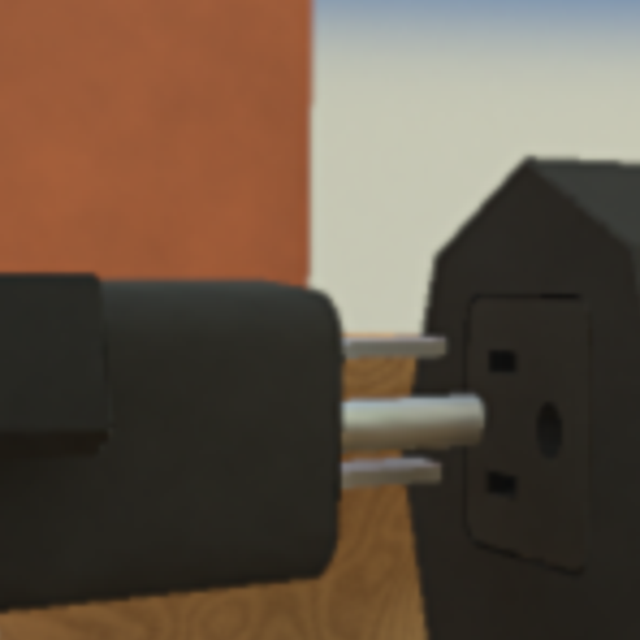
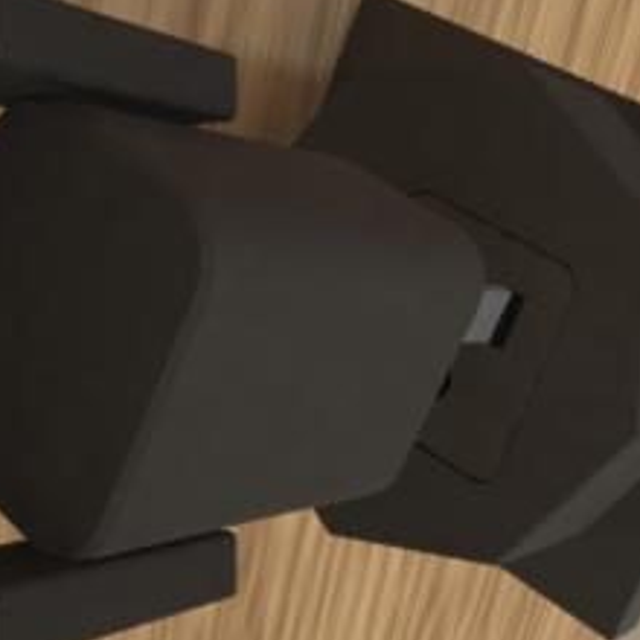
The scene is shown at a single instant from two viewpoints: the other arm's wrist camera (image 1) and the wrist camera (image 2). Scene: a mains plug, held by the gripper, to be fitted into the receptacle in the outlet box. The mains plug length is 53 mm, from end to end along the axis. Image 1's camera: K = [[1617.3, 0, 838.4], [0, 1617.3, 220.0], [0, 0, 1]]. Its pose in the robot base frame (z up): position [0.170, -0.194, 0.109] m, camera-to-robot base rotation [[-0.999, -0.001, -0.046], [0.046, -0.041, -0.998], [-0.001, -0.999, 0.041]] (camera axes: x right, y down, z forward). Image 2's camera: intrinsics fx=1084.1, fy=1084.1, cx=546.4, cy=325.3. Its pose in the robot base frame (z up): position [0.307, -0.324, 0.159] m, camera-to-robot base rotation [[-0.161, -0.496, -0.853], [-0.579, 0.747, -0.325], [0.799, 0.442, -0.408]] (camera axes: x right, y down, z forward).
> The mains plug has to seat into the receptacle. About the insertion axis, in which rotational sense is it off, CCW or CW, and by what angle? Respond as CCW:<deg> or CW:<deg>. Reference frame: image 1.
CW:3
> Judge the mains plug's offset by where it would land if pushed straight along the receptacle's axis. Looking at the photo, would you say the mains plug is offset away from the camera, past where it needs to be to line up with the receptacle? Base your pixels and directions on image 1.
Yes
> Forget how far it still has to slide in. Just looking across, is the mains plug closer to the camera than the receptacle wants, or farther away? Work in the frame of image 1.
farther away
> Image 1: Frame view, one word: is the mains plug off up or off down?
up
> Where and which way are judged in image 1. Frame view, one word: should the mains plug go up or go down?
down
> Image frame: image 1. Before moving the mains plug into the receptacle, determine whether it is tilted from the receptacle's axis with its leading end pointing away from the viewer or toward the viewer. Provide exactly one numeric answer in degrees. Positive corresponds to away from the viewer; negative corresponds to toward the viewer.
0
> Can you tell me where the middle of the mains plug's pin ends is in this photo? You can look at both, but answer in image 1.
(454, 412)
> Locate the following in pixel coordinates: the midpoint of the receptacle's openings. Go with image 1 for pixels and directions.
(523, 427)
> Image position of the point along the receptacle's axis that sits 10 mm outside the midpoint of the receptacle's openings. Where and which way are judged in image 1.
(429, 432)
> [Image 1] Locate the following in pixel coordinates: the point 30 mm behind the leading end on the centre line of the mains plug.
(136, 428)
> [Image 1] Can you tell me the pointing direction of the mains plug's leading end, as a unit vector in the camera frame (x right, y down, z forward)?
[0.81, 0.02, 0.59]
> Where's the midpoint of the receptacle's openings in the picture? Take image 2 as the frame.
(449, 334)
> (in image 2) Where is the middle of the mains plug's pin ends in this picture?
(436, 325)
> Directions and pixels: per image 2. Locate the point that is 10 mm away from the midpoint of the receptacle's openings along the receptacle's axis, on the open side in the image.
(403, 335)
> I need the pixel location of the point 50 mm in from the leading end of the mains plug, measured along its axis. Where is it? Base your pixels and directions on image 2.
(76, 325)
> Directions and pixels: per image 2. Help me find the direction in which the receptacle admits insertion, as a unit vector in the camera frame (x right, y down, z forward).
[0.45, 0.00, 0.89]
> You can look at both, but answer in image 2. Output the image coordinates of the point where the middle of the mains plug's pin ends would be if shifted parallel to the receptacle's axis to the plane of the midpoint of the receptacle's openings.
(465, 325)
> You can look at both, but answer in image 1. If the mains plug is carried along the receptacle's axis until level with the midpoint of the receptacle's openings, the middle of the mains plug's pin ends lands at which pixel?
(514, 409)
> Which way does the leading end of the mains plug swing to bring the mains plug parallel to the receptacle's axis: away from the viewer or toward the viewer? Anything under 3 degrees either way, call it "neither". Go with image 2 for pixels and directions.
neither
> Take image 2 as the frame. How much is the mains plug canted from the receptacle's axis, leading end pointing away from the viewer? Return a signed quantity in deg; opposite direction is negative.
0
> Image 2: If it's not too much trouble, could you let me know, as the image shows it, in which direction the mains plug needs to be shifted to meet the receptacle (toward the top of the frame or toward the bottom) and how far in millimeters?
Toward the bottom of the frame, 1.1 mm
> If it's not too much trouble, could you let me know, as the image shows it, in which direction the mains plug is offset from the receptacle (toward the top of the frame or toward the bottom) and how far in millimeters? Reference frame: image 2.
Toward the top of the frame, 1.1 mm
